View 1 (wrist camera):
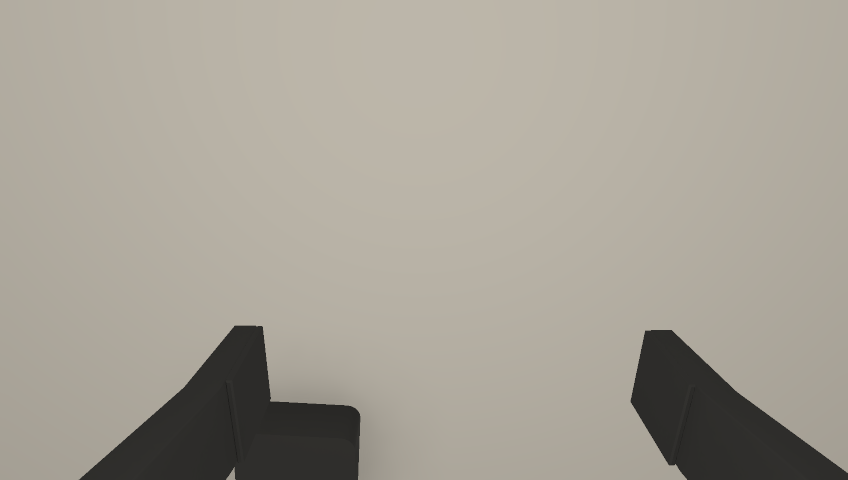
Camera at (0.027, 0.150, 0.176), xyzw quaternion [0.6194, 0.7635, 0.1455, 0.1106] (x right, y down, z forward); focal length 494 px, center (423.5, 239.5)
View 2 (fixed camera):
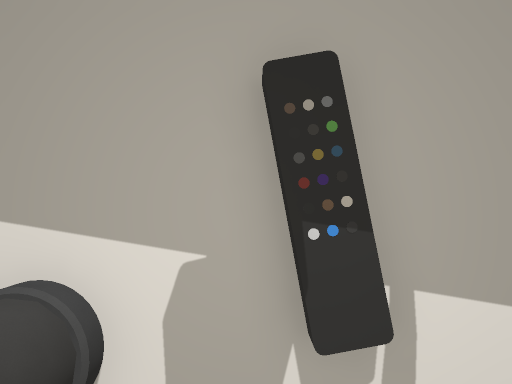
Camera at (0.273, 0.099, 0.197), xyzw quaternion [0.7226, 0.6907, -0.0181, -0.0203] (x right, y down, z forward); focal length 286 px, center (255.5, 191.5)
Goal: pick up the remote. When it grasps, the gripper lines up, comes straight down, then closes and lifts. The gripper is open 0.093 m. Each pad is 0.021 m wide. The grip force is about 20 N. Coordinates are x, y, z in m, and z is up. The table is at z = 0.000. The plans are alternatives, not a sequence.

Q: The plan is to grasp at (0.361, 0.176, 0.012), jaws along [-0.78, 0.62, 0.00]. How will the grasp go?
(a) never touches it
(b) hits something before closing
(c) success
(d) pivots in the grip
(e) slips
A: e

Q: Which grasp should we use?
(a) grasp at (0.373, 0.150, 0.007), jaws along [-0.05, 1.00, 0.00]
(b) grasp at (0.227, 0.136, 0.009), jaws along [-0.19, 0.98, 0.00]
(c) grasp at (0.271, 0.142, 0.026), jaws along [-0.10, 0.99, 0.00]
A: (b)

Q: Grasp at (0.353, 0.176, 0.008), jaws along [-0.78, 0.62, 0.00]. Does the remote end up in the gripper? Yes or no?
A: No

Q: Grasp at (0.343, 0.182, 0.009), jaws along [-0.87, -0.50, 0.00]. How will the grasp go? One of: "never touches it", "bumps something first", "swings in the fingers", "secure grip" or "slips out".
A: bumps something first

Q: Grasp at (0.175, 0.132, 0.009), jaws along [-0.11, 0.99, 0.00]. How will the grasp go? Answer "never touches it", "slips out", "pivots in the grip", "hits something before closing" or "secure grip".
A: secure grip

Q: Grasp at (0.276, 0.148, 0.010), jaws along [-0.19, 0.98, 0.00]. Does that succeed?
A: Yes

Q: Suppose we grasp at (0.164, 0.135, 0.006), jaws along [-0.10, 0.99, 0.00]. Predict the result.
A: The fingers miss it, and close on air.

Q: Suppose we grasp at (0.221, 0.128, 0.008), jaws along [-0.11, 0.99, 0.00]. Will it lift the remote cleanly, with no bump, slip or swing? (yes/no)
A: yes

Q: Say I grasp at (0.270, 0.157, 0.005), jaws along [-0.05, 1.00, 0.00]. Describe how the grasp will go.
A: It's held firmly, and lifts cleanly.

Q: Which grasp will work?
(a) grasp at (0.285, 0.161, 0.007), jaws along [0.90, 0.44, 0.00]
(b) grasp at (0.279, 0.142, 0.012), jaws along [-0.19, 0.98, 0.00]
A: (b)
